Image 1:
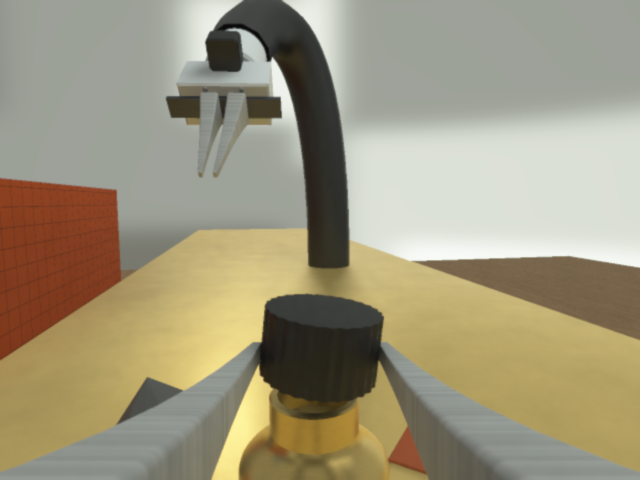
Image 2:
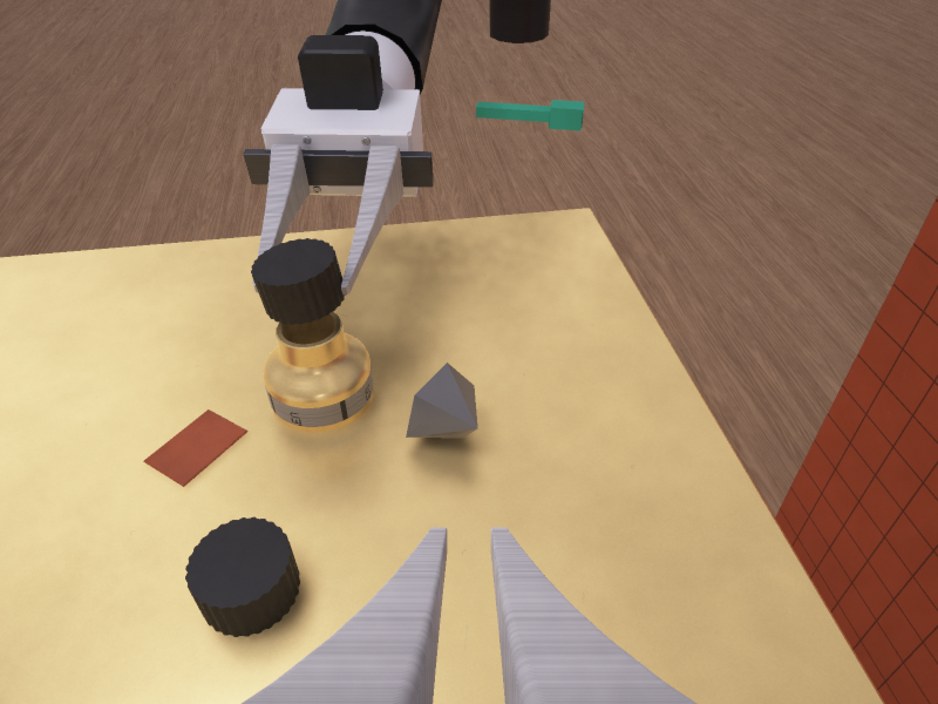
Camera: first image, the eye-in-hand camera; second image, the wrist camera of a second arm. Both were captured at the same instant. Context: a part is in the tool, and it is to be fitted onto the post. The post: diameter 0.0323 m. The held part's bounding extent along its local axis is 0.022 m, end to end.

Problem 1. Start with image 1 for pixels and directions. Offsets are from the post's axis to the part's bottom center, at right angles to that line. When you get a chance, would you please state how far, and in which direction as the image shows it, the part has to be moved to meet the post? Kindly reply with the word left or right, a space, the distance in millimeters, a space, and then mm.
left 1 mm

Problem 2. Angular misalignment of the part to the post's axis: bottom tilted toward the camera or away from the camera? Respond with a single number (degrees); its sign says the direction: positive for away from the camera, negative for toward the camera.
0

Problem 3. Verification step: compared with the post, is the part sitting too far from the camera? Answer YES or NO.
NO

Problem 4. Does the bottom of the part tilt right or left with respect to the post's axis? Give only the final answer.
left

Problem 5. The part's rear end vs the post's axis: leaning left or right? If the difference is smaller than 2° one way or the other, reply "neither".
right
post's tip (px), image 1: (314, 393)
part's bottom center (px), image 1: (317, 372)
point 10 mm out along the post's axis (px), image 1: (314, 366)
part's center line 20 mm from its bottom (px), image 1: (323, 314)
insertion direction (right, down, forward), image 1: [0.00, 1.00, 0.10]
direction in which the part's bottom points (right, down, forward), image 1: [-0.10, 0.99, 0.09]
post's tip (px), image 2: (308, 326)
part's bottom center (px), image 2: (305, 299)
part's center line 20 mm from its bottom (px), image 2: (294, 264)
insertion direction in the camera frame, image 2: [0.00, 0.75, 0.66]
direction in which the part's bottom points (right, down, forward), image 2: [0.11, 0.75, 0.65]
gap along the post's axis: 11 mm
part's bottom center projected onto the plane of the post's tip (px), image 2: (309, 317)
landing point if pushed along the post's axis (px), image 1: (317, 403)

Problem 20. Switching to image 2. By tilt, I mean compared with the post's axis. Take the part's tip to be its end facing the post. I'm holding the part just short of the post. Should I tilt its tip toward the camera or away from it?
Away from the camera.

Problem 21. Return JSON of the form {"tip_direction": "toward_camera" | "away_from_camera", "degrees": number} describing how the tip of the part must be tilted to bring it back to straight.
{"tip_direction": "away_from_camera", "degrees": 2}
